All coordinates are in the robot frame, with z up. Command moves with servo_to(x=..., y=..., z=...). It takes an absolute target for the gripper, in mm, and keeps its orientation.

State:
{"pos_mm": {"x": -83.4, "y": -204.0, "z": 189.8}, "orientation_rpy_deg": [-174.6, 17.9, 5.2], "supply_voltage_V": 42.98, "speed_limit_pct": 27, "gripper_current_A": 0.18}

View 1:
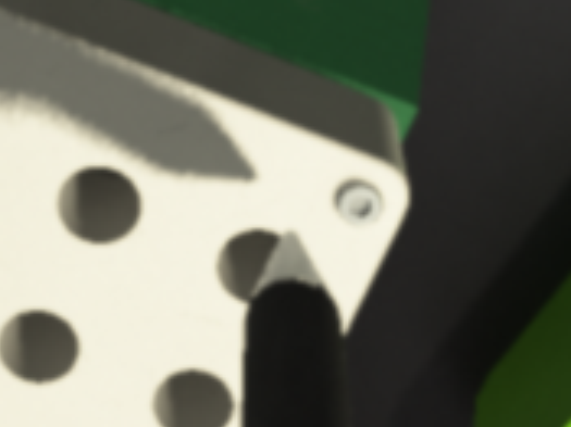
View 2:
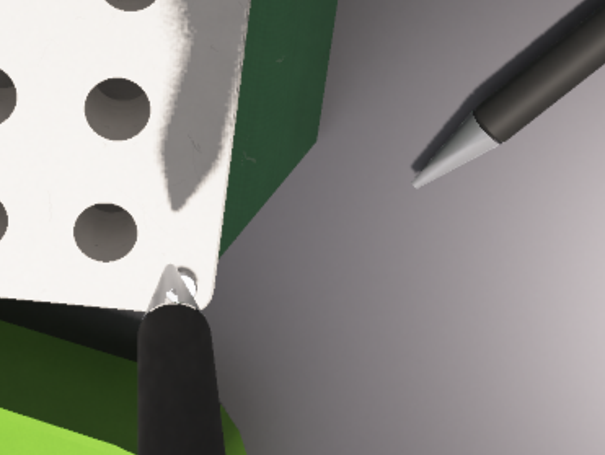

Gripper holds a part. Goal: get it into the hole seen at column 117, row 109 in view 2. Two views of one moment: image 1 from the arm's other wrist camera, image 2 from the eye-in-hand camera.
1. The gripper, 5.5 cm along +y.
servo_to(x=-83.4, y=-149.0, z=189.8)
